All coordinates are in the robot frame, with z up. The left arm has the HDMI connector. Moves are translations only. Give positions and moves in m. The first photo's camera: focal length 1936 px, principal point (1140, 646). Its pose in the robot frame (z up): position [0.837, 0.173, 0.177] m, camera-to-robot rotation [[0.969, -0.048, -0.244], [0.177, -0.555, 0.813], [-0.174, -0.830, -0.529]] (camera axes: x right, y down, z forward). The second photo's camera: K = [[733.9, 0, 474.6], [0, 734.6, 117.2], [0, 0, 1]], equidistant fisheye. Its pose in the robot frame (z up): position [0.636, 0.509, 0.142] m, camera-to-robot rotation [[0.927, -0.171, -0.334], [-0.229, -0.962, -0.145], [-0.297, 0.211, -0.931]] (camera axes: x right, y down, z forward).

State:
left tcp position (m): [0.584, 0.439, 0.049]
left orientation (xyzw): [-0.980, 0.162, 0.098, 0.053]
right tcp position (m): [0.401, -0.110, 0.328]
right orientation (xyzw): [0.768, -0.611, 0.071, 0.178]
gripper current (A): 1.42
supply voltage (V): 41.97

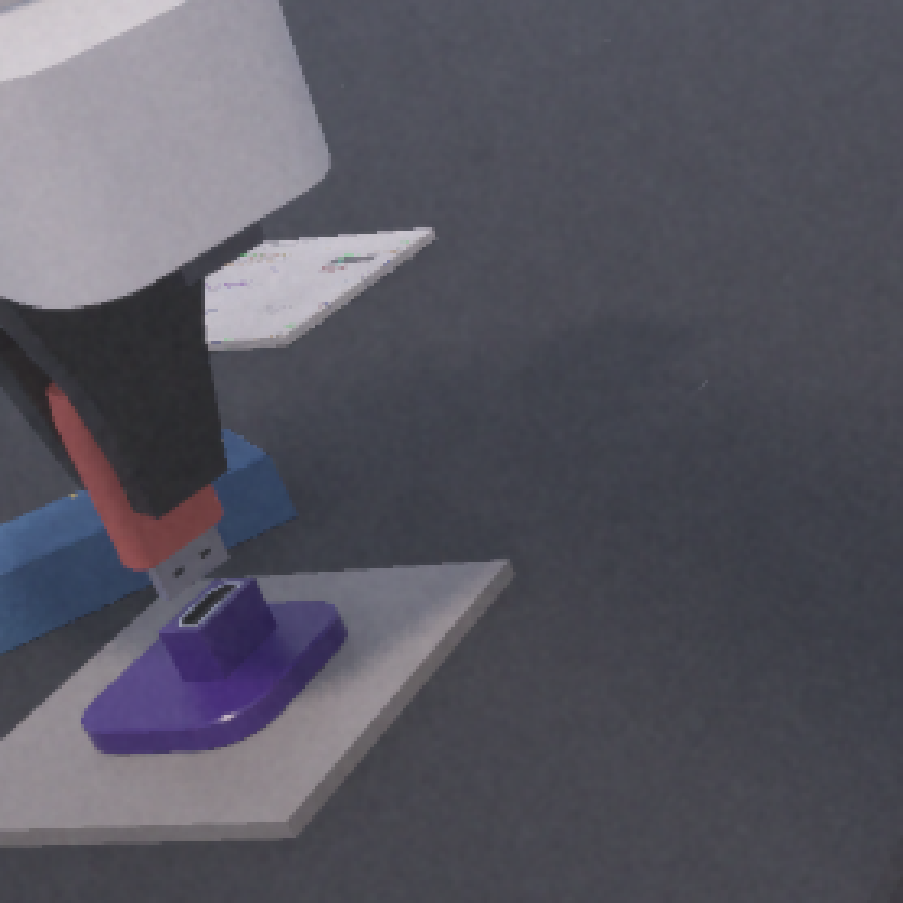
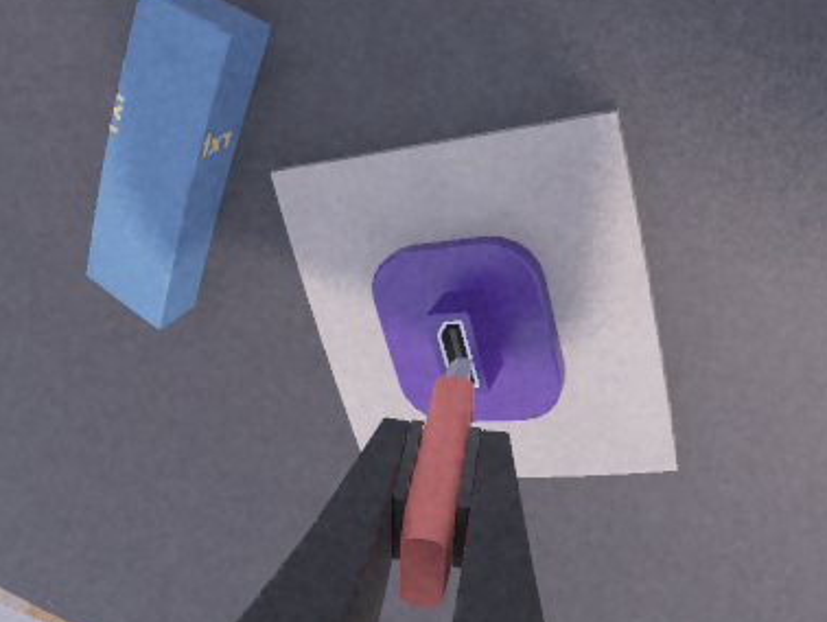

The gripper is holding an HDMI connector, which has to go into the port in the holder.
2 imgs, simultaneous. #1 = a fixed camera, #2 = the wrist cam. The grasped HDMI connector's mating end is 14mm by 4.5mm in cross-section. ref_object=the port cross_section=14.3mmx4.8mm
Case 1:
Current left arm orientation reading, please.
[-0.980, 0.162, 0.098, 0.053]
